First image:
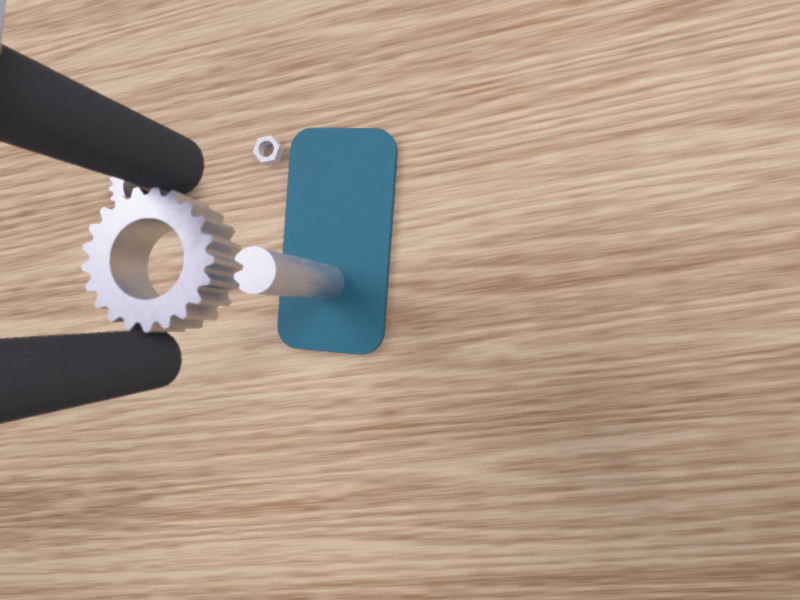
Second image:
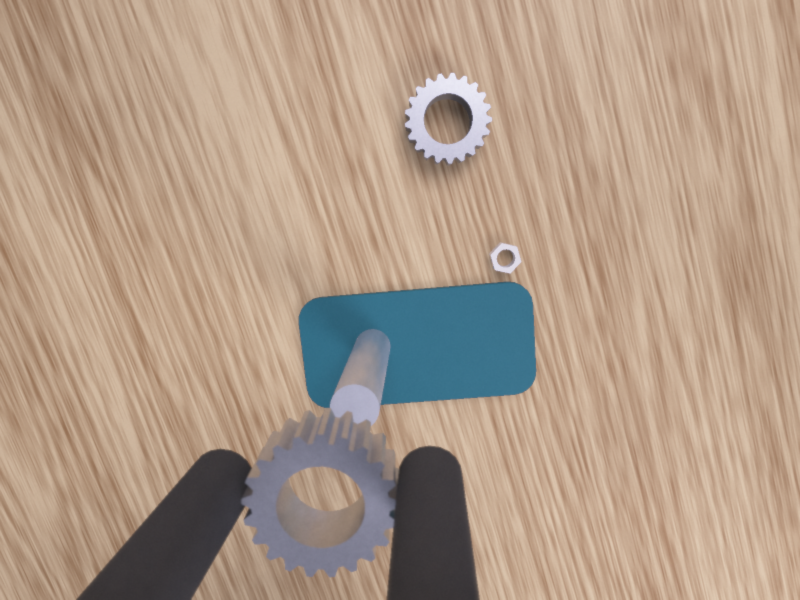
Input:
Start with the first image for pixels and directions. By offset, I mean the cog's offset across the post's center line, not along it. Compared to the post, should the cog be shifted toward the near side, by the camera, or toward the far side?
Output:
Toward the far side, 1 mm.
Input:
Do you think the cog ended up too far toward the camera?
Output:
Yes
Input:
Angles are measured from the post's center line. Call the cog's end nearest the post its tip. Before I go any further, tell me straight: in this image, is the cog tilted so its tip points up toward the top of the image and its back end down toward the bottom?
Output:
No
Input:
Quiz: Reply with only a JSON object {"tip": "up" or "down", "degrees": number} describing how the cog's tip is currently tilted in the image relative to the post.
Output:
{"tip": "down", "degrees": 2}
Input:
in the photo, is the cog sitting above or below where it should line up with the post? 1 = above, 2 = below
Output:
2
